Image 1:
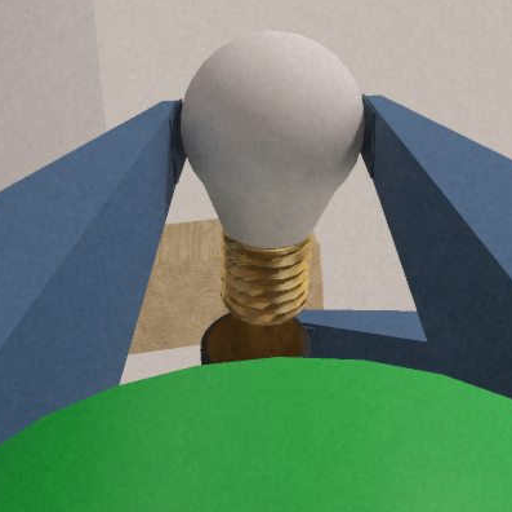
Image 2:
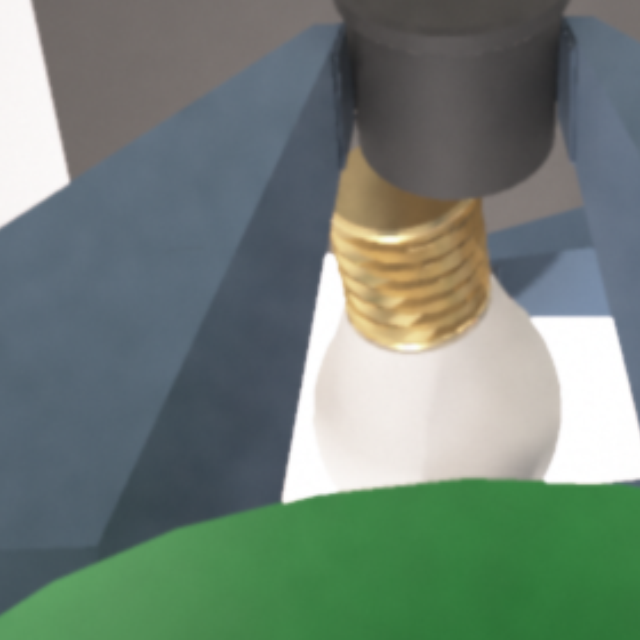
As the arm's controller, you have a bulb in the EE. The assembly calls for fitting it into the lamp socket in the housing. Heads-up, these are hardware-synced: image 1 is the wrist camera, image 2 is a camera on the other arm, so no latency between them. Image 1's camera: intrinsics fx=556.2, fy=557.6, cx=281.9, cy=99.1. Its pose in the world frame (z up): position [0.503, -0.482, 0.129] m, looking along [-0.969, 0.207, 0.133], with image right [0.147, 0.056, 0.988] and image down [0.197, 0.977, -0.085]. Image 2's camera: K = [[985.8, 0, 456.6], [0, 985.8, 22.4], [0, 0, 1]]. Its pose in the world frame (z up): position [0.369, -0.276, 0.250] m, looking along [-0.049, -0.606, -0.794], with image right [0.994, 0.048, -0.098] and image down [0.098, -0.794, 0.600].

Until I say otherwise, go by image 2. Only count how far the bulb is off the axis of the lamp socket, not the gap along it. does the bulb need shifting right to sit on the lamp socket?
yes

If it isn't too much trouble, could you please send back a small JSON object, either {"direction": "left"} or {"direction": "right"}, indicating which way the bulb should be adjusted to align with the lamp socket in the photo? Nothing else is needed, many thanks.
{"direction": "right"}

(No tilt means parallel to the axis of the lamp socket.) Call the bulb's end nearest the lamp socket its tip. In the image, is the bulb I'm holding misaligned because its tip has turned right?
No

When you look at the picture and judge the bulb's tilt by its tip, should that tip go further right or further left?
The tip should go further right.

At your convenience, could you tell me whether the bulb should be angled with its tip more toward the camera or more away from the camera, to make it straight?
Toward

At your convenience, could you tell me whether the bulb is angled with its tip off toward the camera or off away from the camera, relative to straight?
Away

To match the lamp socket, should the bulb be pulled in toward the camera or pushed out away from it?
Pushed out

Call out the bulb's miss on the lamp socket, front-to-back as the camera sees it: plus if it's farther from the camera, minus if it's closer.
-2.2 mm
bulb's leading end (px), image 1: x=264, y=296
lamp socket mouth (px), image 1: x=255, y=340
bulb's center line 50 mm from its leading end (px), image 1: x=272, y=141
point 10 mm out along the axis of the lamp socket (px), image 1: x=254, y=310
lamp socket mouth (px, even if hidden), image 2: x=456, y=130
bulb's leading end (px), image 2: x=399, y=179
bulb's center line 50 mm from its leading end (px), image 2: x=434, y=384
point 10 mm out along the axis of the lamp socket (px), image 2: x=458, y=176
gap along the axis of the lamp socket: 7.5 mm
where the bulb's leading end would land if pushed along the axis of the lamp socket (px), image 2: x=396, y=143
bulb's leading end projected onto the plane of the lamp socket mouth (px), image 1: x=264, y=318

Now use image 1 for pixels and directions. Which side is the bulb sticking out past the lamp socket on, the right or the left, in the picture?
right
